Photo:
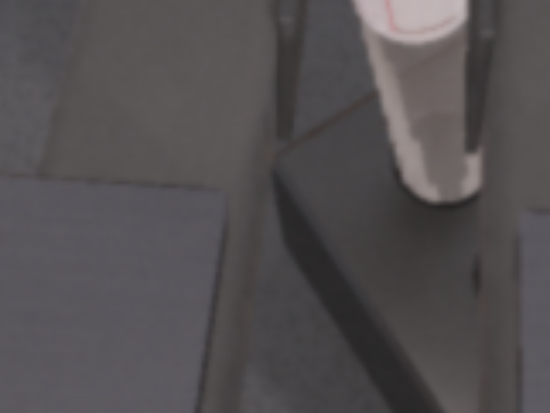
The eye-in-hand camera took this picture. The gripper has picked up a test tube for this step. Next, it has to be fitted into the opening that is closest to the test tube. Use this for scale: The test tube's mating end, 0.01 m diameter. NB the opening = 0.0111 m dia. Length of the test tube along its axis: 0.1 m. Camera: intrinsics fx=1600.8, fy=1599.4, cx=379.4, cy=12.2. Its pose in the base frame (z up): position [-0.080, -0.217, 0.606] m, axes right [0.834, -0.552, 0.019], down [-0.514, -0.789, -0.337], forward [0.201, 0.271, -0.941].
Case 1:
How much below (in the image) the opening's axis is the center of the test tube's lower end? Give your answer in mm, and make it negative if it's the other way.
2.6
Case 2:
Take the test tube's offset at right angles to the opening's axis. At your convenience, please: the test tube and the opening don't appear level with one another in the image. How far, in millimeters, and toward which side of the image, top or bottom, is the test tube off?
Toward the bottom, 2.6 mm
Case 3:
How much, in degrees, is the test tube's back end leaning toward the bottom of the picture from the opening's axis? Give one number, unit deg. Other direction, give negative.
-2
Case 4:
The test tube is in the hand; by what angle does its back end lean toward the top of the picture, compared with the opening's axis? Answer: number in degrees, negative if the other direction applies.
2
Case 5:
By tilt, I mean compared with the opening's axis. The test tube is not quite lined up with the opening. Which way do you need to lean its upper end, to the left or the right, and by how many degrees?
To the right, 6°
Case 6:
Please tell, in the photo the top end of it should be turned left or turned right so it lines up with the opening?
right
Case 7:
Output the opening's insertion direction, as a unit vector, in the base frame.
[0.00, 0.00, -1.00]
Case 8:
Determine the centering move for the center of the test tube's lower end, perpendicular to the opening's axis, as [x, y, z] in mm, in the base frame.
[1.9, 1.9, 0.0]
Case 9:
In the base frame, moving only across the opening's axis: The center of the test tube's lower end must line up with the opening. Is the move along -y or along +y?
+y
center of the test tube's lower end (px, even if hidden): (444, 159)
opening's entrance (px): (444, 157)
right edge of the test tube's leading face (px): (486, 158)
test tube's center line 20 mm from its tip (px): (434, 100)
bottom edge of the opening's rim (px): (444, 205)
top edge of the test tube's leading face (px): (444, 119)
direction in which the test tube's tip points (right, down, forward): [0.08, 0.37, 0.93]
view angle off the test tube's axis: 16 degrees
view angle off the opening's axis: 15 degrees
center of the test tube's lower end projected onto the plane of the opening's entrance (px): (440, 180)
